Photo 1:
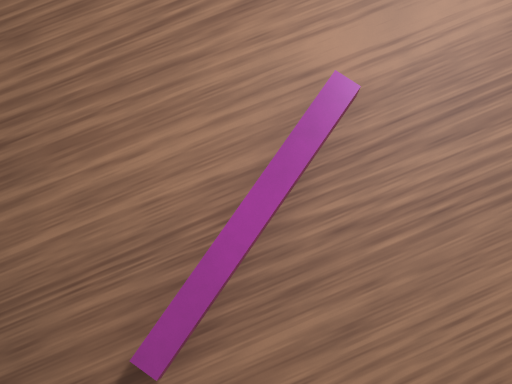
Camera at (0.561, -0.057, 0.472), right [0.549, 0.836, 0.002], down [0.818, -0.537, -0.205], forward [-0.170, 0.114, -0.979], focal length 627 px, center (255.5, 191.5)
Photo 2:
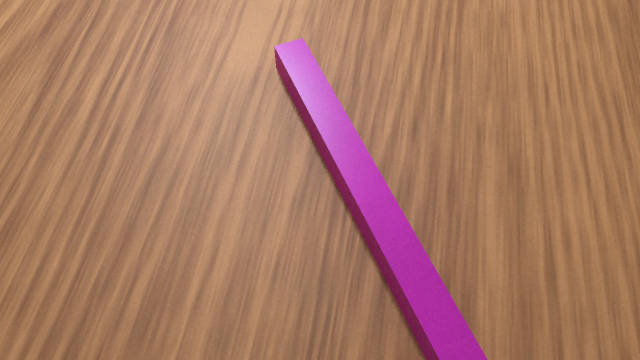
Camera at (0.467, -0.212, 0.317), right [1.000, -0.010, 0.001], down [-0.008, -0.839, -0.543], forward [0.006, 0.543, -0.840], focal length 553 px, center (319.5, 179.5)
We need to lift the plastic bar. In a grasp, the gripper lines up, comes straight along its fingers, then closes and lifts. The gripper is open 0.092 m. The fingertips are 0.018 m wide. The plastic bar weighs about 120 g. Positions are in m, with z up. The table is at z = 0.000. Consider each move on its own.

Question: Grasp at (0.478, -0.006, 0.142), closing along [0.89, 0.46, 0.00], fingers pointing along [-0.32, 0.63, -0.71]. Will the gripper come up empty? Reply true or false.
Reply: true

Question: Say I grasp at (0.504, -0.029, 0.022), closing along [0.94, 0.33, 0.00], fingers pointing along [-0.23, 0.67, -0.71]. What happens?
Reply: It's held firmly, and lifts cleanly.

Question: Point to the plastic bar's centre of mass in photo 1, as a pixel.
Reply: (250, 219)

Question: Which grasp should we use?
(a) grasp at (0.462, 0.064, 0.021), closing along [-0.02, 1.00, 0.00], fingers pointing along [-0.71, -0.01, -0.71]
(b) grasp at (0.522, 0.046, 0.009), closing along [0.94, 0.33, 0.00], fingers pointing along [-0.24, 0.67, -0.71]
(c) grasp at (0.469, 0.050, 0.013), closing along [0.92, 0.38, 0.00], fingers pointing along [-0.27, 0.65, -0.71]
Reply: (c)

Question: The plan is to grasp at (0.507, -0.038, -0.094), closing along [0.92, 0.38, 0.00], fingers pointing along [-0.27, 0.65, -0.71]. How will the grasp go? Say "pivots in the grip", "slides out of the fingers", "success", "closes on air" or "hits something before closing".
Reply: hits something before closing

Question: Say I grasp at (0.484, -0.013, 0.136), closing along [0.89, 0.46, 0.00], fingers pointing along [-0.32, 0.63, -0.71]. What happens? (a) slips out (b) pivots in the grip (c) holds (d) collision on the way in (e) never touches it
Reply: e
